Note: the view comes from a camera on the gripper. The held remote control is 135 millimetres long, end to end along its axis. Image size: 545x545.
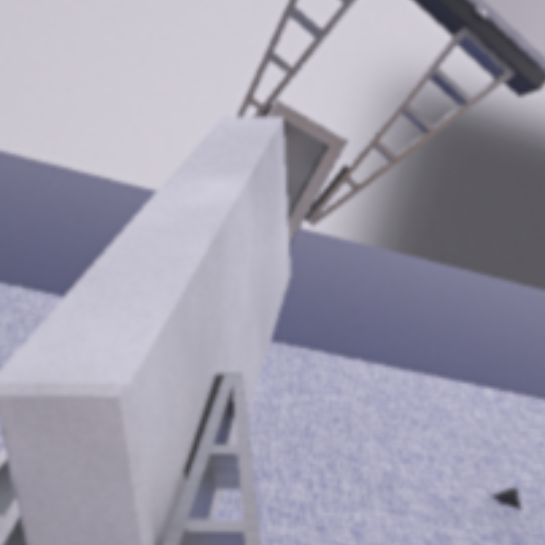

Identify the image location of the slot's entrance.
(270, 197)
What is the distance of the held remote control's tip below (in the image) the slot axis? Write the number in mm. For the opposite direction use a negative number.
-2.2
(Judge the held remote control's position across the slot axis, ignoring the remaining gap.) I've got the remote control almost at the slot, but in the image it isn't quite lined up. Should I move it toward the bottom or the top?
bottom
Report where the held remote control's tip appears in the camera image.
(258, 198)
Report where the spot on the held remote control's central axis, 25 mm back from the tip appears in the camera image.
(242, 230)
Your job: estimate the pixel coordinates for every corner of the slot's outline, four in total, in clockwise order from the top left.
(282, 118), (329, 145), (258, 274), (211, 248)
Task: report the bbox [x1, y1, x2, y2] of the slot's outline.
[211, 118, 329, 274]
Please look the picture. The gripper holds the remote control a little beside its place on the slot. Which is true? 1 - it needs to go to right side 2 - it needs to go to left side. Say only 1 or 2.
1
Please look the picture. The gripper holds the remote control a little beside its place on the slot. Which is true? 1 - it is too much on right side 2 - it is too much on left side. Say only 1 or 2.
2
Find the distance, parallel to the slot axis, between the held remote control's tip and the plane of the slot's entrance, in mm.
Unclear from nearly end-on: about 25 to 51 mm. A side view would settle it.
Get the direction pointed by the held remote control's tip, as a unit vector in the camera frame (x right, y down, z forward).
[-0.01, -0.42, 0.91]
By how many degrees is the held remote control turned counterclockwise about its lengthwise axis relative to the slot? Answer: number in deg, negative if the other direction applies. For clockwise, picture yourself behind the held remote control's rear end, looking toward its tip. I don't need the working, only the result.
+29.9
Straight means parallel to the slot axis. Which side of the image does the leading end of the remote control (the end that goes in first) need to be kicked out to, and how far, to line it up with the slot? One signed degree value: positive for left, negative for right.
6.3°
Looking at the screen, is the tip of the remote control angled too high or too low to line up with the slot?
Too high
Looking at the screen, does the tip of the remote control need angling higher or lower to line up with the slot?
Lower
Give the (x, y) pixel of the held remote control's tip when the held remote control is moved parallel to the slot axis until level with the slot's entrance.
(263, 190)
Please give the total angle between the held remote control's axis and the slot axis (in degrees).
14.7
